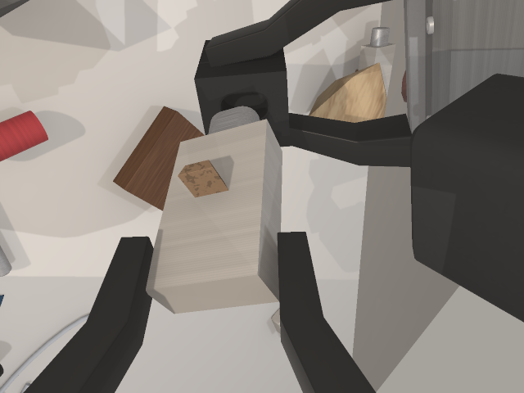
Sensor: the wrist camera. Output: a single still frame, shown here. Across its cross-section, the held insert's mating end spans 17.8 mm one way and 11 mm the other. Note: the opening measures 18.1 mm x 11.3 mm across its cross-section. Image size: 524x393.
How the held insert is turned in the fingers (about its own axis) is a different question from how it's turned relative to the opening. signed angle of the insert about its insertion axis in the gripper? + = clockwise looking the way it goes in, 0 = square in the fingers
-18°

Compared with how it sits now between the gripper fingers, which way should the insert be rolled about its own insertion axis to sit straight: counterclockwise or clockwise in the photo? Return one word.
clockwise
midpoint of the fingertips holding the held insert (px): (215, 249)

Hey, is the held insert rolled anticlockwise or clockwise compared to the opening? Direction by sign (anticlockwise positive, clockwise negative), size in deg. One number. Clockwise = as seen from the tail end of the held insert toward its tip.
16
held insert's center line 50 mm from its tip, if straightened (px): (227, 215)
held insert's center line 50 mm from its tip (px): (219, 240)
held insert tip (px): (235, 120)
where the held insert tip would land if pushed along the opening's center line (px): (236, 106)

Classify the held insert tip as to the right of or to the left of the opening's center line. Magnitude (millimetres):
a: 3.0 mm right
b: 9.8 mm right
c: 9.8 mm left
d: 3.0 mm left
d

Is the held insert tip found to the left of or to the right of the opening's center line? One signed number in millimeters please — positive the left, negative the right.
3.0

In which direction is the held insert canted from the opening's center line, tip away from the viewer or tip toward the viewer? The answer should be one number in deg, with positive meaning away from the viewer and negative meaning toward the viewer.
-12

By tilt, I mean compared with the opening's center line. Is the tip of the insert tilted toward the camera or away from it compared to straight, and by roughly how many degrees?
Toward the camera, 12°
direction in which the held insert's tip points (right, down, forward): [0.05, -0.78, 0.62]

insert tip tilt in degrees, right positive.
2

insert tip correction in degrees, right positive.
-2
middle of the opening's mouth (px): (244, 108)

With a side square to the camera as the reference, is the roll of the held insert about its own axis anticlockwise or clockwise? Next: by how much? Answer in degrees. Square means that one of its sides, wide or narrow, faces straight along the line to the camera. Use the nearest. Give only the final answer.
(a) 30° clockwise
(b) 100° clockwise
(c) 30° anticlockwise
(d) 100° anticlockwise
c
